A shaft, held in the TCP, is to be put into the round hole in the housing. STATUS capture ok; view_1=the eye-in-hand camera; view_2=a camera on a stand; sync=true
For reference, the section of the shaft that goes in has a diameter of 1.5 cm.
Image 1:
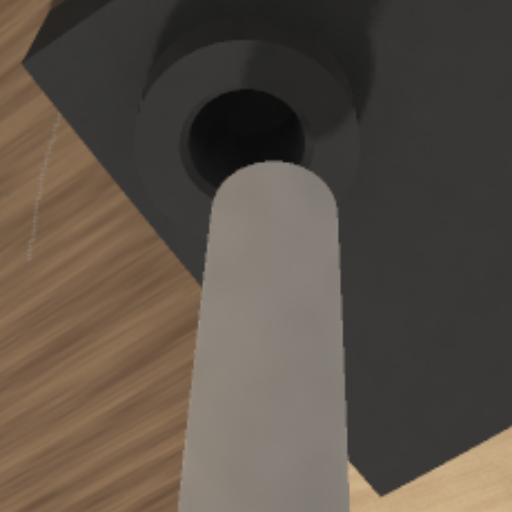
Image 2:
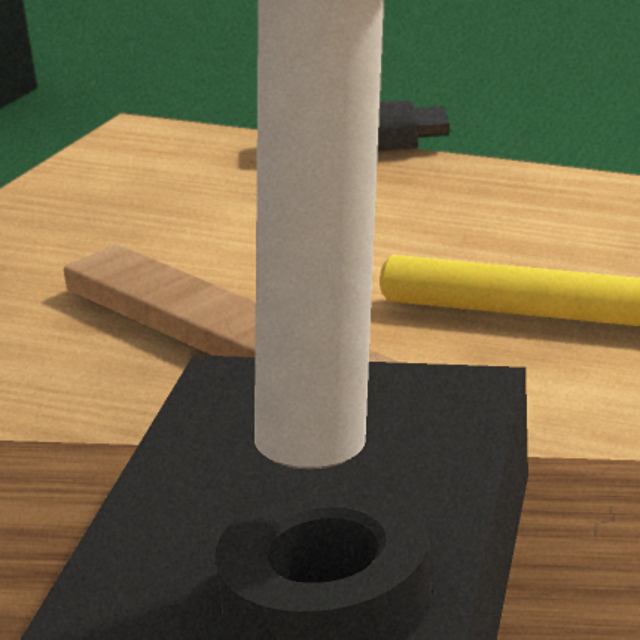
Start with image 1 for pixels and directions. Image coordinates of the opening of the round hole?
(246, 147)

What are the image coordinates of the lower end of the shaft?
(274, 211)

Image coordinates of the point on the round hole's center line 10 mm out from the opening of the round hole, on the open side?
(245, 180)

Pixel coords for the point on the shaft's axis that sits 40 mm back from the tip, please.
(266, 445)

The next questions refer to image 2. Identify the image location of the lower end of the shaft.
(310, 444)

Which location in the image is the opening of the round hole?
(322, 543)

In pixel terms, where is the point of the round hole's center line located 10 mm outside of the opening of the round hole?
(317, 484)

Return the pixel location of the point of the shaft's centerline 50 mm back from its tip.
(318, 95)

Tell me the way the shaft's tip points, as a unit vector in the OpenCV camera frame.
[-0.10, 0.91, 0.39]

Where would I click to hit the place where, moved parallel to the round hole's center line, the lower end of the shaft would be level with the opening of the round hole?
(318, 527)

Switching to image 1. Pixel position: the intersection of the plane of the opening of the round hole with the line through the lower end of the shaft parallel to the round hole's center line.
(273, 162)

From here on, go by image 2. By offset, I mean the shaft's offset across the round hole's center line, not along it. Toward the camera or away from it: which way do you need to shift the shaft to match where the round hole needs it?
Toward

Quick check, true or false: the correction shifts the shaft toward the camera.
True

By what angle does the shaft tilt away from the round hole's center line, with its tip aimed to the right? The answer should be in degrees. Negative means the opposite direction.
-6

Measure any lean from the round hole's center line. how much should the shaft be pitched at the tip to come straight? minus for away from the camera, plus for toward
-3°

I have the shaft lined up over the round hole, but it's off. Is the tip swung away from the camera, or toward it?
Toward the camera.

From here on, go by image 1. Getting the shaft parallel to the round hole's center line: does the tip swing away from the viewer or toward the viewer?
Away

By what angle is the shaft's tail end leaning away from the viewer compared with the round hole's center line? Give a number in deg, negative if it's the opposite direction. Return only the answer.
+6
